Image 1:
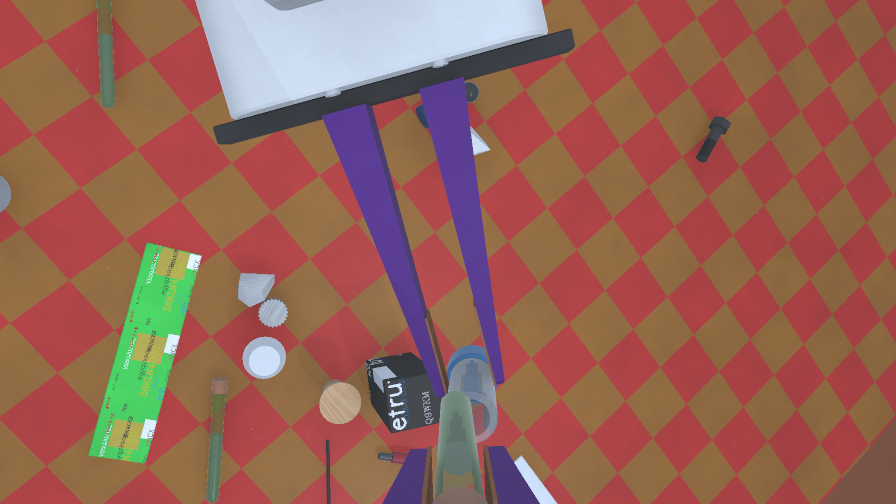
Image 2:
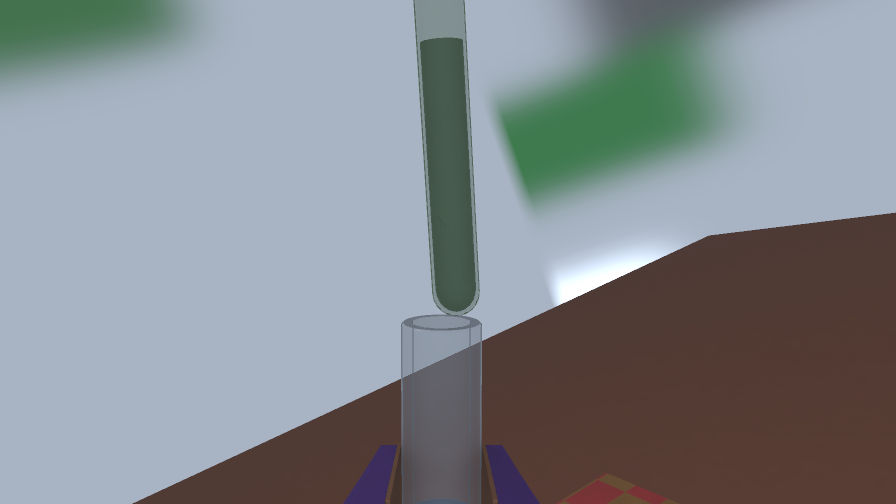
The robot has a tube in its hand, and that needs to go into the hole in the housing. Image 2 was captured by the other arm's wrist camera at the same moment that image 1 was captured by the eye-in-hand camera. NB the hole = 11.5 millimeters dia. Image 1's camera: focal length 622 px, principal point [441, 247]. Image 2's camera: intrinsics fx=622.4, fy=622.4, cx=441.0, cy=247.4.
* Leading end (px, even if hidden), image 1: [455, 402]
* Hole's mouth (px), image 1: [470, 418]
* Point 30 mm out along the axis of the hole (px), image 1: [469, 459]
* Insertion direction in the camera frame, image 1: [0.06, -0.07, 1.00]
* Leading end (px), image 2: [457, 314]
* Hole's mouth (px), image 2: [441, 322]
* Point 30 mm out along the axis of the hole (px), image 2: [441, 168]
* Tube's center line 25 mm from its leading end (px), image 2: [449, 179]
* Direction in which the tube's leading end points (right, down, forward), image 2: [0.06, 0.99, 0.15]
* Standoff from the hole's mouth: 2.7 mm
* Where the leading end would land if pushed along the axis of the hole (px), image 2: [457, 329]
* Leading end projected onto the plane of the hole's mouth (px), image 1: [456, 399]
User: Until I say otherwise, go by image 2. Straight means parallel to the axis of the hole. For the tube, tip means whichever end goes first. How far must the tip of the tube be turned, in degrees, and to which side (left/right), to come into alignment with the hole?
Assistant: 3 degrees, left
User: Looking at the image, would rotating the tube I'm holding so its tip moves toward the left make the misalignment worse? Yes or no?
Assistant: No
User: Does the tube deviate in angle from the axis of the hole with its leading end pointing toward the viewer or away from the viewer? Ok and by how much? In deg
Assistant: 4° away
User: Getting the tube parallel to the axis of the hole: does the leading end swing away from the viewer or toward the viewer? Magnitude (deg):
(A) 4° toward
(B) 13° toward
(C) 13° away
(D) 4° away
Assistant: A
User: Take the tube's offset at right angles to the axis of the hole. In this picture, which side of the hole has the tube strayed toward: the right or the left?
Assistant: It has strayed toward the right.
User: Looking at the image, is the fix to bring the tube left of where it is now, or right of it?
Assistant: The fix is to bring it left.
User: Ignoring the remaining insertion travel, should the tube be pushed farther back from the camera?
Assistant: Yes.
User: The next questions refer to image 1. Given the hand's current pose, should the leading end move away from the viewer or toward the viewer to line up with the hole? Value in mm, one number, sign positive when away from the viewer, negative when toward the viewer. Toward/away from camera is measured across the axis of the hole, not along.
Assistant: 5.3
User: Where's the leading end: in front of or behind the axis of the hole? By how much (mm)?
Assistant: 5.3 mm in front
